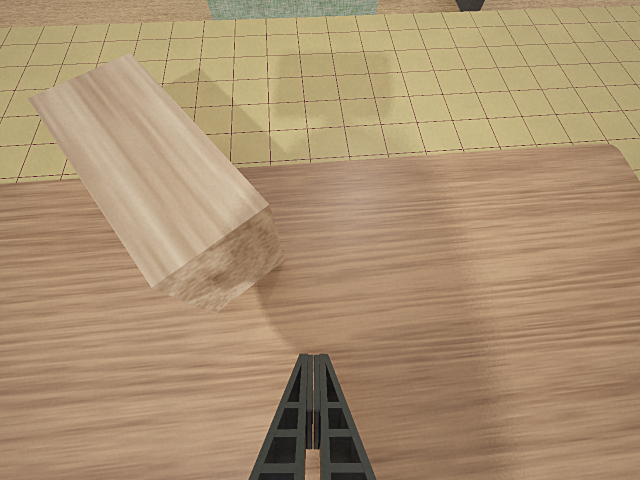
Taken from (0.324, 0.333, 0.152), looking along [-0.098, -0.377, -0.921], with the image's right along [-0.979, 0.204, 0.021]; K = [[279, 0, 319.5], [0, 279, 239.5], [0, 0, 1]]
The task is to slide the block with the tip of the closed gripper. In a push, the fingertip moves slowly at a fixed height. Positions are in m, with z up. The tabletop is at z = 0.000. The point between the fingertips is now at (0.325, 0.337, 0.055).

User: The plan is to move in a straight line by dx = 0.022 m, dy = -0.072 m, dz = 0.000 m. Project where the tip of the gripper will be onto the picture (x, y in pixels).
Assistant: (224, 191)

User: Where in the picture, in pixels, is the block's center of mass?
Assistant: (174, 190)

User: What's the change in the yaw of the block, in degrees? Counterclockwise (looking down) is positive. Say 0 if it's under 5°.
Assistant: 10

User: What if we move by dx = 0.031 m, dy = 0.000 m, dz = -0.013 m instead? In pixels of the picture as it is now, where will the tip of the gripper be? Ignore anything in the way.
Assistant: (226, 389)

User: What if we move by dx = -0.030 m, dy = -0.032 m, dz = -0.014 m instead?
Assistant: (369, 269)

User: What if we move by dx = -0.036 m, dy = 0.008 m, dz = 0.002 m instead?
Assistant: (432, 373)

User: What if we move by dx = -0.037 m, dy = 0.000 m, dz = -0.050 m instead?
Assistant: (387, 349)
